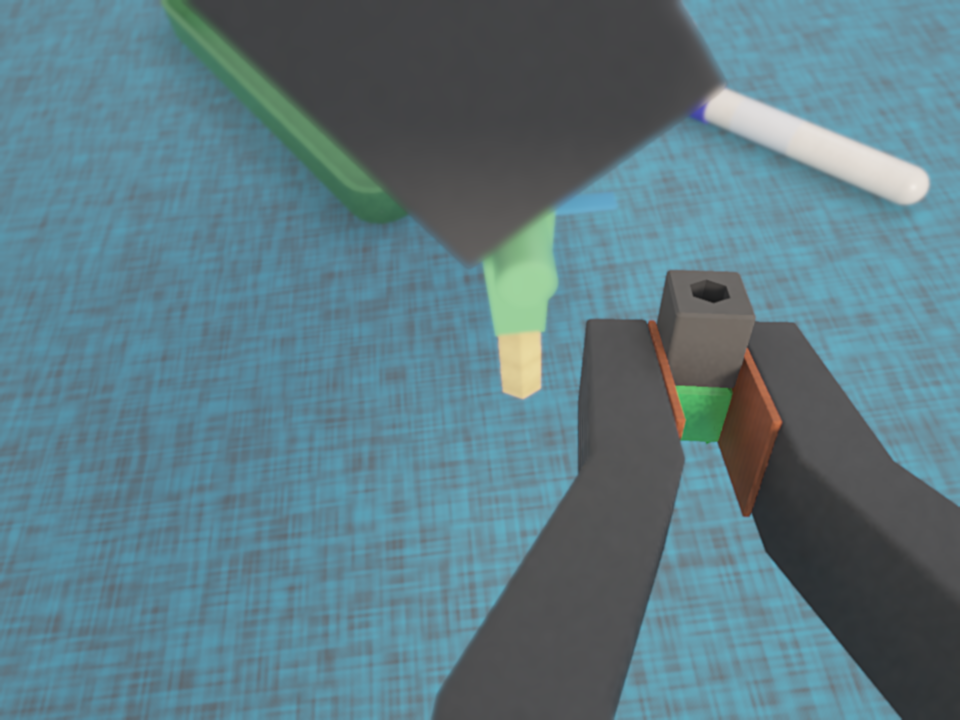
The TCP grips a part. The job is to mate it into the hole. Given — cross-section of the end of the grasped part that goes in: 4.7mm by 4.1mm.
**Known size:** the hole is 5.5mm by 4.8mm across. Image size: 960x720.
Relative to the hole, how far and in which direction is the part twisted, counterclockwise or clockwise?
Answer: It's twisted 7° counterclockwise.

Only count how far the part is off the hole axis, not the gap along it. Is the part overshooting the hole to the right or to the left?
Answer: left

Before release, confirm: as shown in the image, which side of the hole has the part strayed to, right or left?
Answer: Left

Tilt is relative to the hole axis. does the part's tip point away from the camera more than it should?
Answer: yes

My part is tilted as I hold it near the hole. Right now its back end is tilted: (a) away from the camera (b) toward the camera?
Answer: b

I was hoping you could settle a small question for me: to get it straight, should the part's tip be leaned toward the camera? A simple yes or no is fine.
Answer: Yes

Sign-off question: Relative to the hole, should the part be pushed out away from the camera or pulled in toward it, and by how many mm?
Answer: Out away from the camera, 24 mm

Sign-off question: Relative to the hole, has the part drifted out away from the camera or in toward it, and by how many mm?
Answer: In toward the camera, 24 mm
